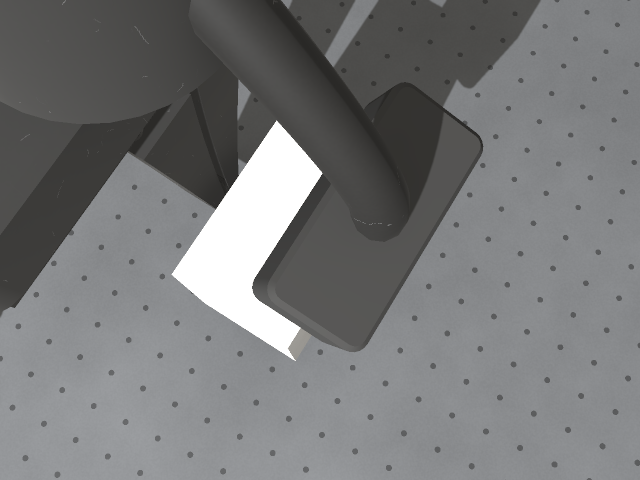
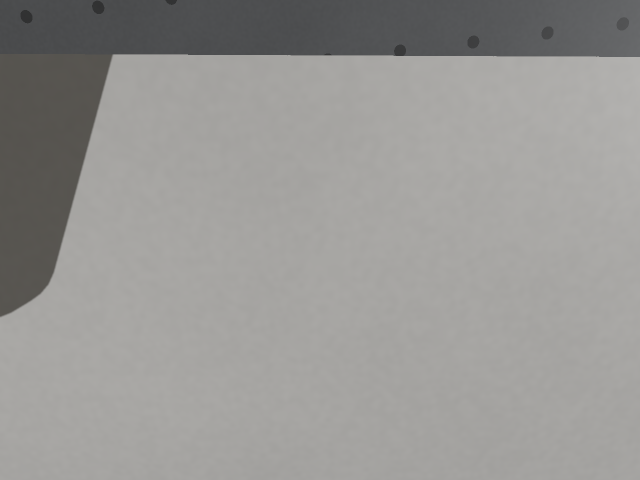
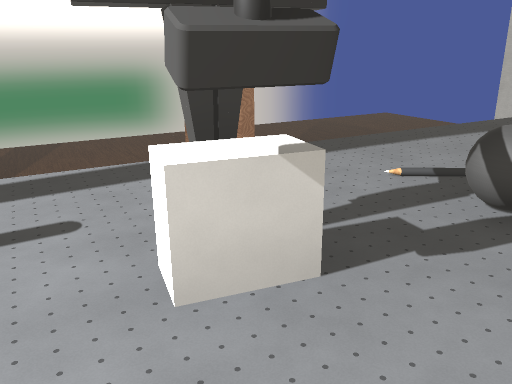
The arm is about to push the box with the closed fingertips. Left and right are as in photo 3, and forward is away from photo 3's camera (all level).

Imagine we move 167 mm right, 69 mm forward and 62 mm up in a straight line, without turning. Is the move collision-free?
Yes.
